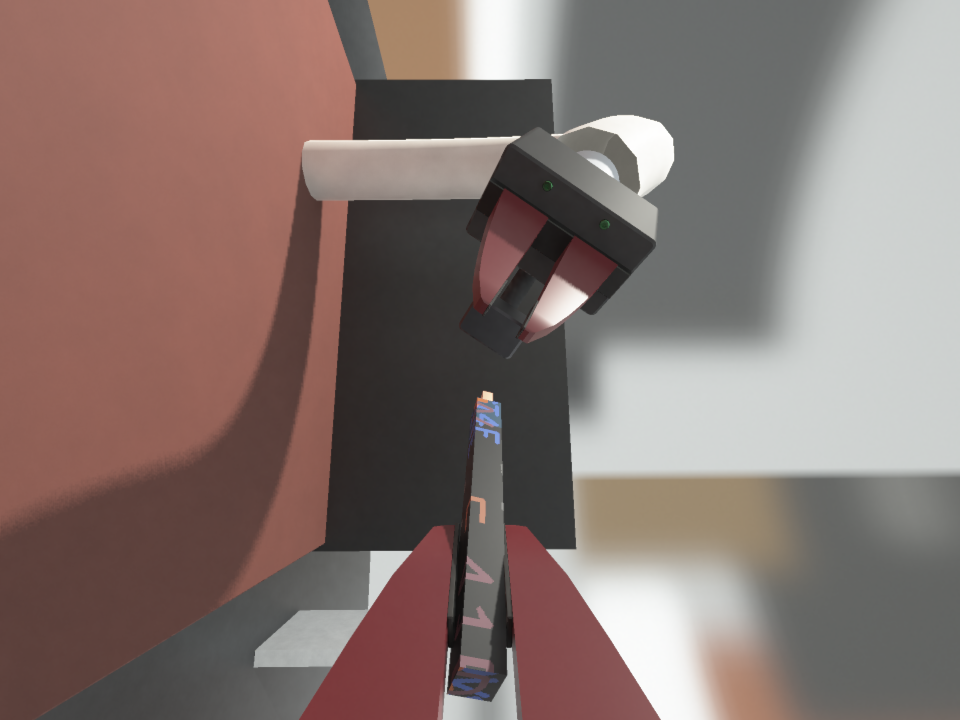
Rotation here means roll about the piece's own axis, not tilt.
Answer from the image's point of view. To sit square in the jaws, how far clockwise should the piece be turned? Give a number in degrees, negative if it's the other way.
-15
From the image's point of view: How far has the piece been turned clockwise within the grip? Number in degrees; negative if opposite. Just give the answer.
+15
